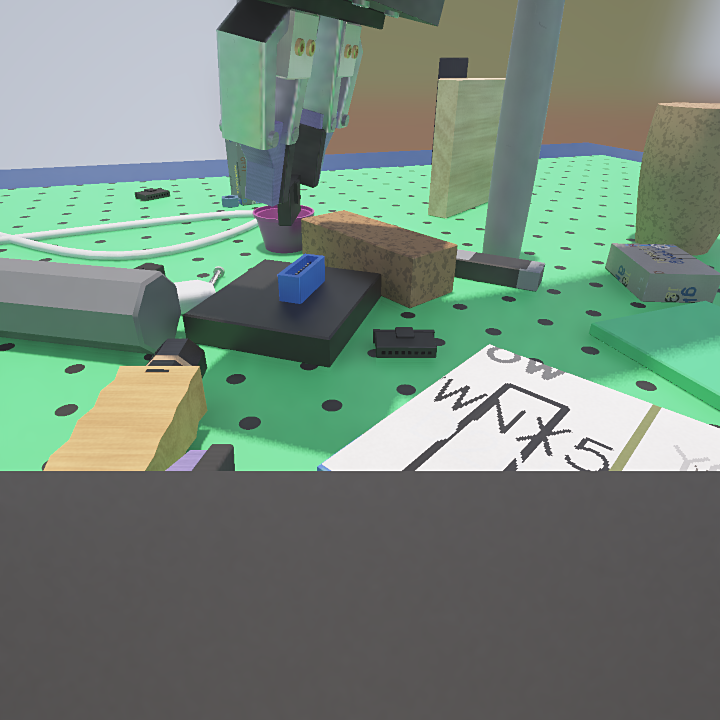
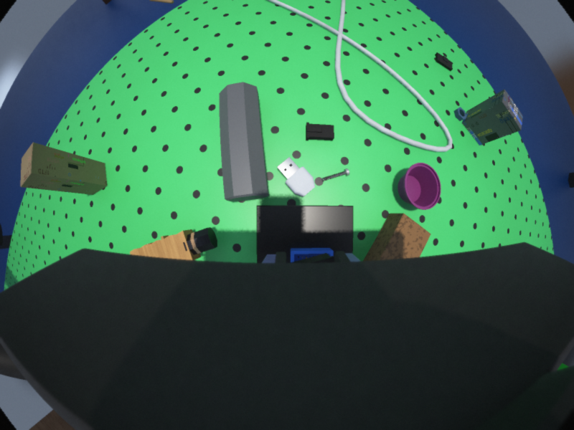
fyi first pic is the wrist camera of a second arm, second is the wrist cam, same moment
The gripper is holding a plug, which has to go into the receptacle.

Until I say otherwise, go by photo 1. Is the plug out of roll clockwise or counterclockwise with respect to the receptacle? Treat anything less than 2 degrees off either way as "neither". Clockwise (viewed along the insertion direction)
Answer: counterclockwise
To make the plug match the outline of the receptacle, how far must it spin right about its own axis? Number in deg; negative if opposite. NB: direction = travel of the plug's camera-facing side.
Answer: -15
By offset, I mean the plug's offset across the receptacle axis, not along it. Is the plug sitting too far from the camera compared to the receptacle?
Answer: No
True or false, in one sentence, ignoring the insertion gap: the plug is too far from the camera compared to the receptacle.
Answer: False, it is not too far from the camera.
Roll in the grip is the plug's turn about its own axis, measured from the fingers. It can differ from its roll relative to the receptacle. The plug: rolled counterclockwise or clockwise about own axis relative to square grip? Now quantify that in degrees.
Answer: 15 degrees counterclockwise
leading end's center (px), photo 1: (290, 218)
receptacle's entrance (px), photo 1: (302, 264)
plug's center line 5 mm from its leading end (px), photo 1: (289, 205)
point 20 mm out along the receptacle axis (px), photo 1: (299, 217)
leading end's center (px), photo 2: (307, 262)
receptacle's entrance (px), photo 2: (312, 258)
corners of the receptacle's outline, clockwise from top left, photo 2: (294, 253), (330, 253), (330, 262), (294, 262)
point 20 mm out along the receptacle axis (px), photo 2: (316, 265)
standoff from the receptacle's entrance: 20.6 mm
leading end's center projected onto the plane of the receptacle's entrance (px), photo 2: (304, 255)
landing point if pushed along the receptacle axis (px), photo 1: (293, 268)
